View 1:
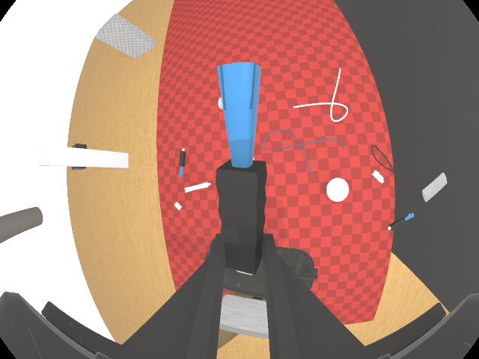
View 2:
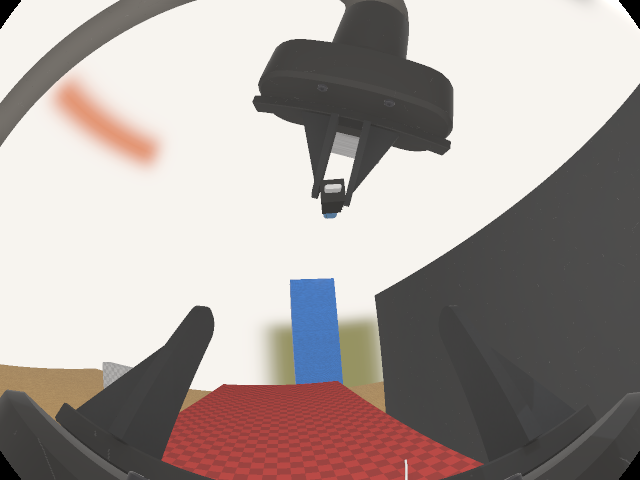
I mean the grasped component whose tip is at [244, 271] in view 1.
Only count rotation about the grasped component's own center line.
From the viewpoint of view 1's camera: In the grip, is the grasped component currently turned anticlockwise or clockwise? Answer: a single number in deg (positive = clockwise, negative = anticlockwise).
19

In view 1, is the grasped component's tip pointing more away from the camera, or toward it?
away

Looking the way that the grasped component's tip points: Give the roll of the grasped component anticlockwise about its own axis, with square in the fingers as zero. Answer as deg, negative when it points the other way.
-19
